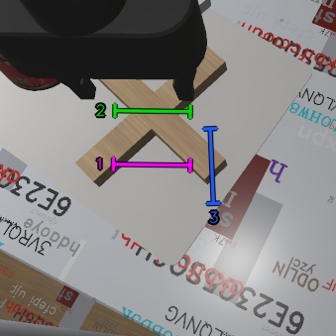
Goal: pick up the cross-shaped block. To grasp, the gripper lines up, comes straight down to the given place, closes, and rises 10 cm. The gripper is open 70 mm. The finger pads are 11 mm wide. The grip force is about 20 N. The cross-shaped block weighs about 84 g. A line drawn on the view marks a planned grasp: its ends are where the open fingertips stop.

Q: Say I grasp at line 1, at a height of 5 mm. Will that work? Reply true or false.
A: false
